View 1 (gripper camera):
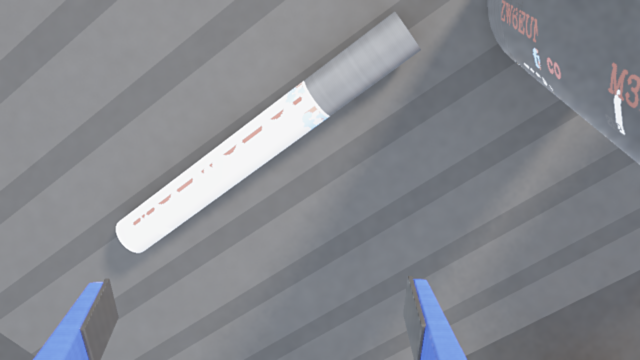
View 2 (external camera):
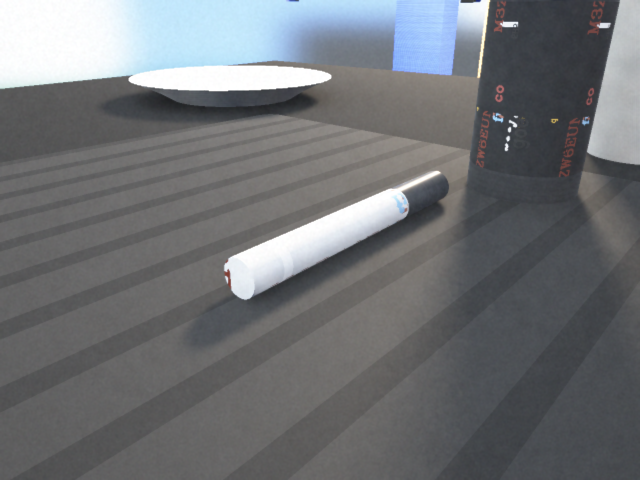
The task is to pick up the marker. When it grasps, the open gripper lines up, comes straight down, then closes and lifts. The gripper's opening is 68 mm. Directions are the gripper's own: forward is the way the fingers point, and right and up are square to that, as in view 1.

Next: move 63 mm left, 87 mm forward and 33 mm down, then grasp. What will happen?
A finger hits the marker on the way in.
